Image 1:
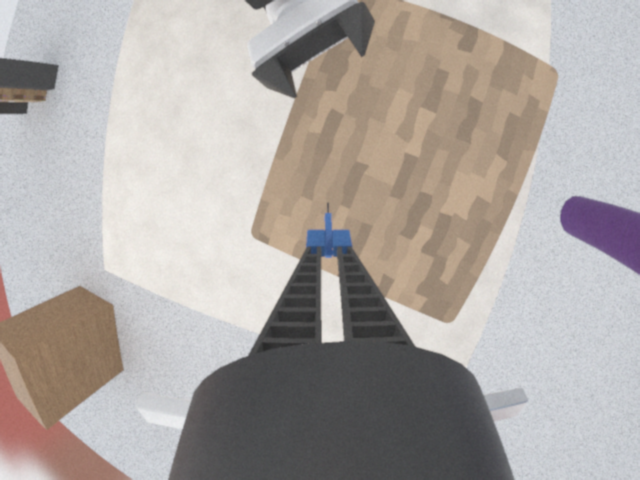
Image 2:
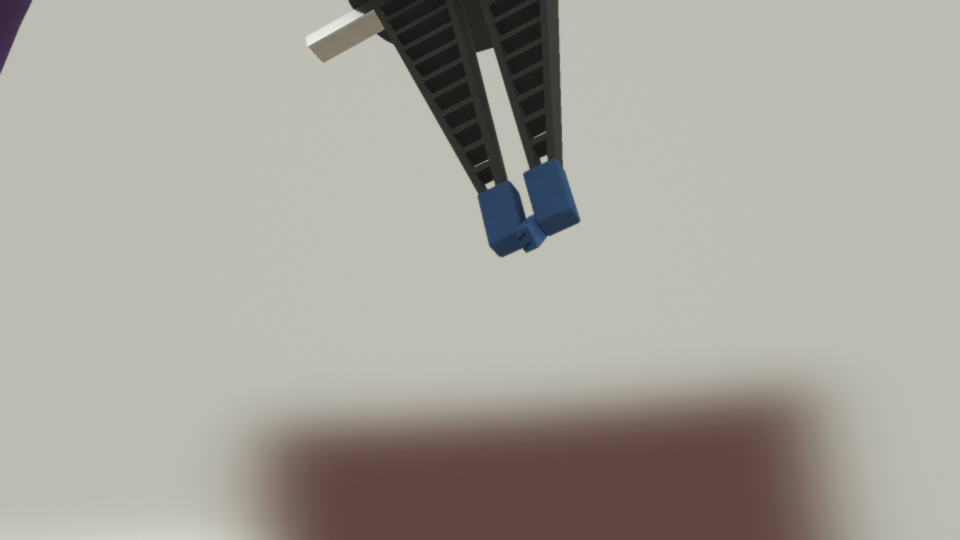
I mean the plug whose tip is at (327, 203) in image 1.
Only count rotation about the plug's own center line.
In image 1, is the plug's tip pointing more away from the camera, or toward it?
away
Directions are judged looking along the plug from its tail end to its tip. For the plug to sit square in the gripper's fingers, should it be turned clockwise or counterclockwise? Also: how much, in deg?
1.0° counterclockwise
